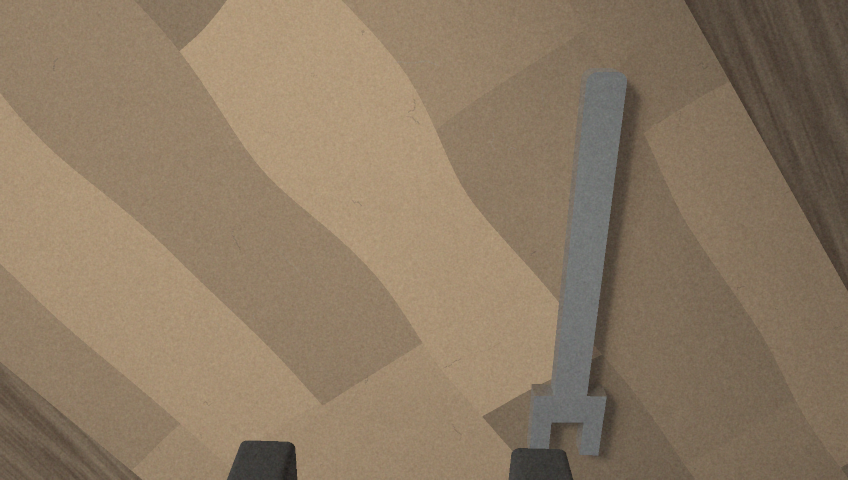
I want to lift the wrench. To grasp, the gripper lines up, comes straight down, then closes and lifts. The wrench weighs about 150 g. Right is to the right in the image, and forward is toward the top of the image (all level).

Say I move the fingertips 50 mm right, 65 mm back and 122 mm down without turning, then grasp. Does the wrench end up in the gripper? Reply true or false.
false

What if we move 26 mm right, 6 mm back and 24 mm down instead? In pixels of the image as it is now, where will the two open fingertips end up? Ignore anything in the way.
[432, 412] and [609, 417]
